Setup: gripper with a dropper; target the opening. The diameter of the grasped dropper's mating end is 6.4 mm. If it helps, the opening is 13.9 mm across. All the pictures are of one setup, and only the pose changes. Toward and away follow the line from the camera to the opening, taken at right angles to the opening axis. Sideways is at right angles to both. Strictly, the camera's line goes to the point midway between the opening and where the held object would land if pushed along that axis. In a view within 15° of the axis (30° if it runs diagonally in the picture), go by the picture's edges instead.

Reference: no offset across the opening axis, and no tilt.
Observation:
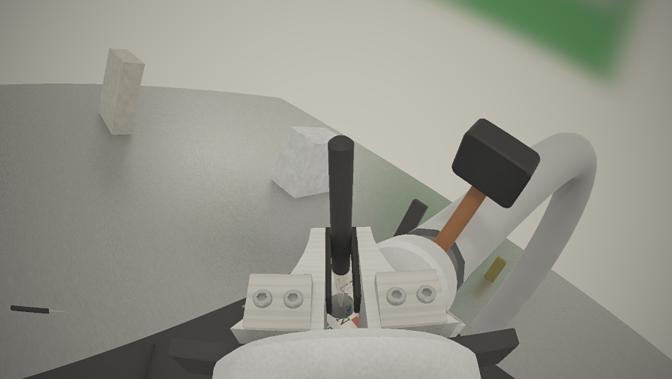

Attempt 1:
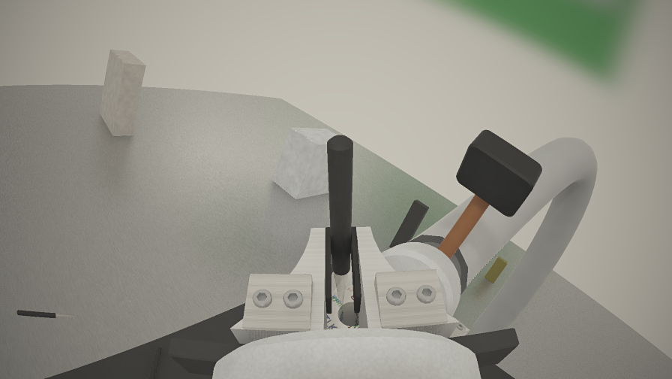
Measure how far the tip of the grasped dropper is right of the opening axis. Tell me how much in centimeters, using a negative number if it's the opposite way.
-0.52

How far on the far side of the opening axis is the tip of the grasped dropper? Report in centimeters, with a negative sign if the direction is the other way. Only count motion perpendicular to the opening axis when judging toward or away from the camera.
-0.04

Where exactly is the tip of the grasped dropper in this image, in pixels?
(341, 305)

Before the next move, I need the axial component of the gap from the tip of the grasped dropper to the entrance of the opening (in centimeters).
0.92 cm

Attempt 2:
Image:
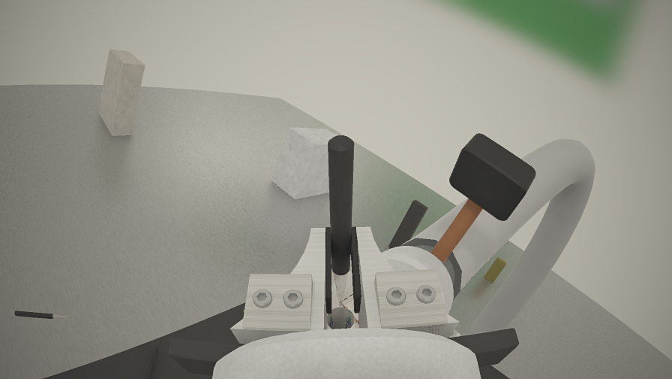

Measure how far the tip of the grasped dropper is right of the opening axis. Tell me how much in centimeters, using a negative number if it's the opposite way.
0.00

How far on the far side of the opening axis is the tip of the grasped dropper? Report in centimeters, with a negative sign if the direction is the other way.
0.19

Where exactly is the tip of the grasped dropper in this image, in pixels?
(340, 305)

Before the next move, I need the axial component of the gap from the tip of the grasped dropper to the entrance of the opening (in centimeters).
1.09 cm

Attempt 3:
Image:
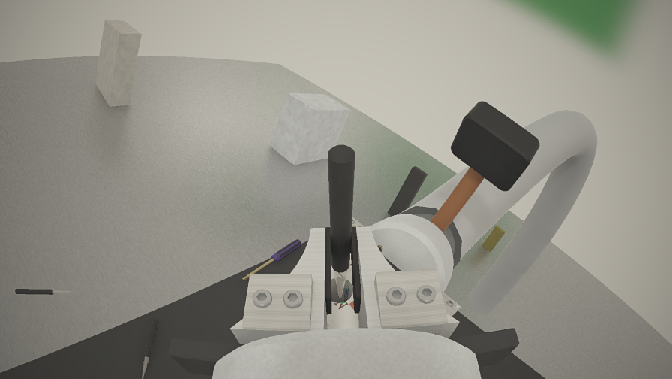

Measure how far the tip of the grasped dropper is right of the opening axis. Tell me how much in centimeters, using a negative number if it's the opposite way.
0.07

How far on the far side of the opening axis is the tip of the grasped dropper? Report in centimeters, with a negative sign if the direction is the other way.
-0.39

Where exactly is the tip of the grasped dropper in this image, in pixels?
(340, 296)

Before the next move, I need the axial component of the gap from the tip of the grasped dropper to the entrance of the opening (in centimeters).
0.05 cm

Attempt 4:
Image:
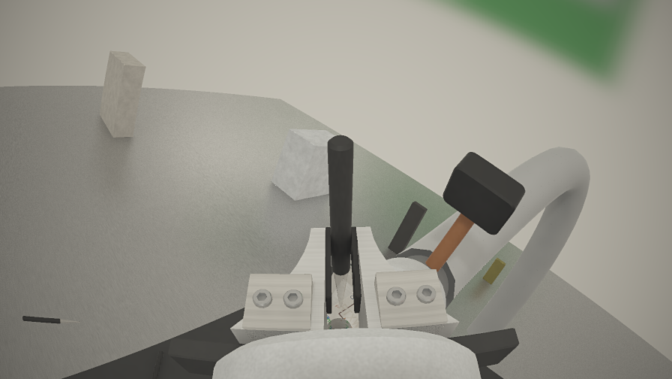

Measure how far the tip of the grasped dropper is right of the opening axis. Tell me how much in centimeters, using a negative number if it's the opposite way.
0.10

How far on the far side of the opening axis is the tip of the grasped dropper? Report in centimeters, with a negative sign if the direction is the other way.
-0.04

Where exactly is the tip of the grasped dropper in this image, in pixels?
(341, 305)

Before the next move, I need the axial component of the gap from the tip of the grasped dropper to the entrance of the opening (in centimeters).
2.84 cm

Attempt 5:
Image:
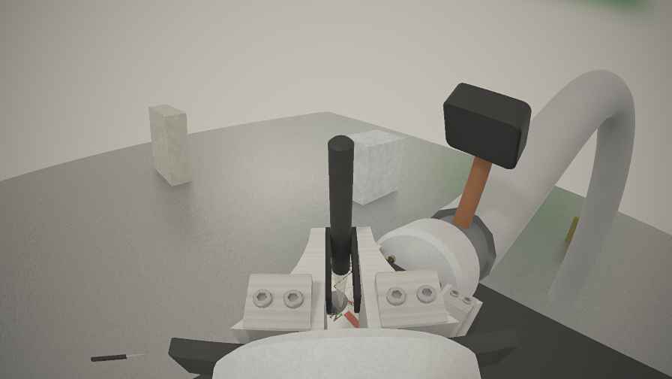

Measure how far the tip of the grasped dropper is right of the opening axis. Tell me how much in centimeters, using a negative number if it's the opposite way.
0.19

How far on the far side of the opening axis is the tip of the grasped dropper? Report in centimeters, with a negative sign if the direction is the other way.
-0.51

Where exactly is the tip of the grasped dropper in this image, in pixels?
(340, 305)

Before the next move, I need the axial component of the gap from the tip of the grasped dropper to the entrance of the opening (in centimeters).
0.23 cm

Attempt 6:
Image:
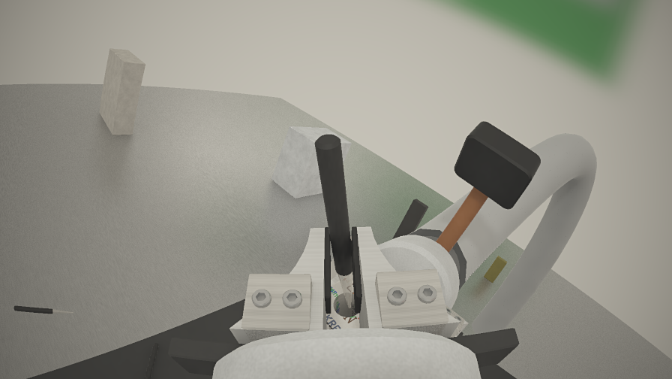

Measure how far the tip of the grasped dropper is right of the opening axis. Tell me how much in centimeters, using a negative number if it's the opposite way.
0.10

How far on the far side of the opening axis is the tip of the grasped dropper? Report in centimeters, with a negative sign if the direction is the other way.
-0.34

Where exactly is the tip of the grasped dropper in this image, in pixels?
(349, 307)

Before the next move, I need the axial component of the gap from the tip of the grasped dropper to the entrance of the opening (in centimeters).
0.40 cm

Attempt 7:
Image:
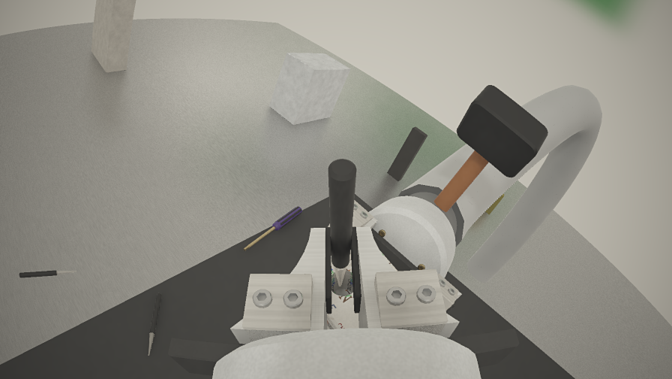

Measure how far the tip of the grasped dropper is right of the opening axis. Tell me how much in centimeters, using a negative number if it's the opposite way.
-0.15

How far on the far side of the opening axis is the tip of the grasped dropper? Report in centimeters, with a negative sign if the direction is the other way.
-0.15

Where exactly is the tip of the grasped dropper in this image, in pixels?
(339, 285)

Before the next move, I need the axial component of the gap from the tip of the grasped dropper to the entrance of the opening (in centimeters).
0.02 cm
